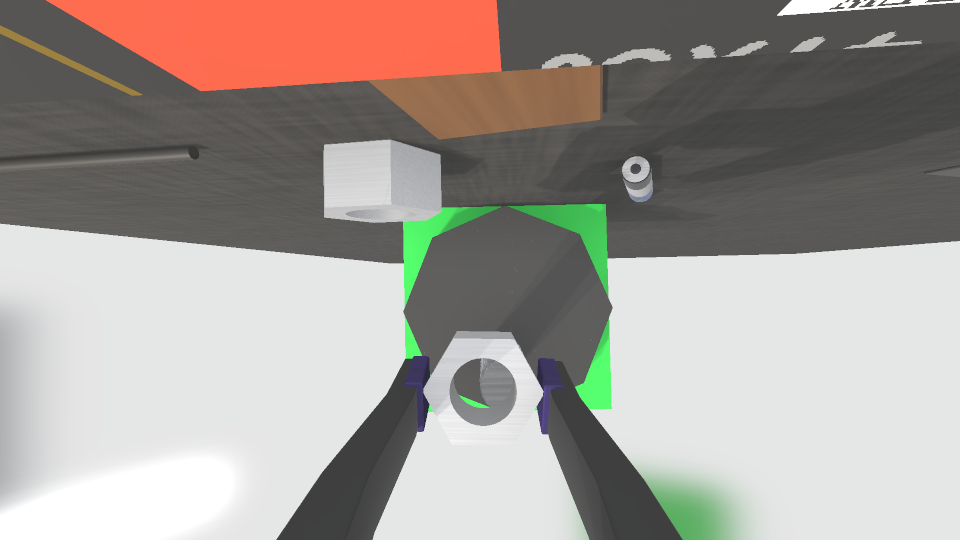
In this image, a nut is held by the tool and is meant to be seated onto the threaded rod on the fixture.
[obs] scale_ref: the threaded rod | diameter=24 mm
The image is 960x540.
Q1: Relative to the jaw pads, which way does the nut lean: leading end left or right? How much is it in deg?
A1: 0 deg

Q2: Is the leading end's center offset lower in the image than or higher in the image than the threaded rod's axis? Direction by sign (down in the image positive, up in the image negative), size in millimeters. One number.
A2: -3.9

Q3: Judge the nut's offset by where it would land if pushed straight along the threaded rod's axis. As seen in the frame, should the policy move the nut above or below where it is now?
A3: Below

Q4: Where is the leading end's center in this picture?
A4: [483, 378]

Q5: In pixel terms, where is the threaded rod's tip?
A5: [508, 386]

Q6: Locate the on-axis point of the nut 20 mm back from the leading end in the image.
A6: [483, 391]

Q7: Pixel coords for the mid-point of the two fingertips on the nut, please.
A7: [483, 379]

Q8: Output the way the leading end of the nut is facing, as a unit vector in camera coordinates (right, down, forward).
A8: [0.02, 0.02, 1.00]

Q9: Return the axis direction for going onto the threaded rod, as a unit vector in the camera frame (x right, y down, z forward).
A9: [0.02, 0.02, 1.00]

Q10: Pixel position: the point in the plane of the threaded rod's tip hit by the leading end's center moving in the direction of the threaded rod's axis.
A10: [483, 377]
